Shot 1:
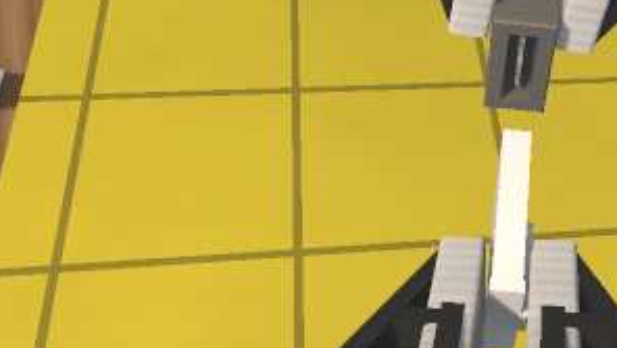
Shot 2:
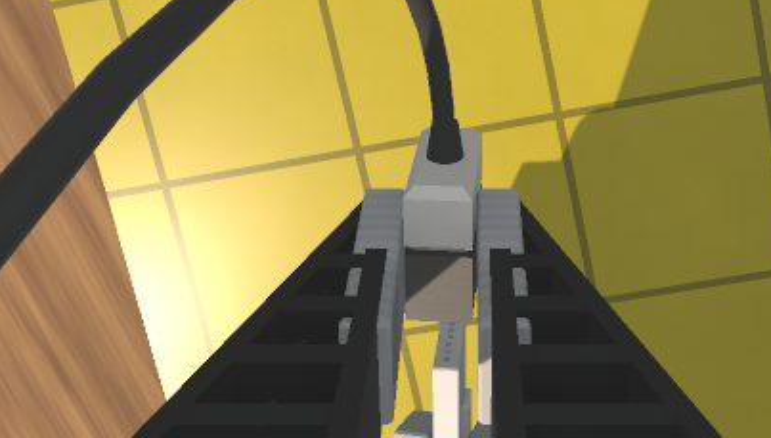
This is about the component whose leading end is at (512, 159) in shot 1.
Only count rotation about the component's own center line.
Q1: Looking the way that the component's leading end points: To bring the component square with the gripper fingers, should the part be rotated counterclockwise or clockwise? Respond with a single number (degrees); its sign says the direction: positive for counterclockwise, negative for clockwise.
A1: +5
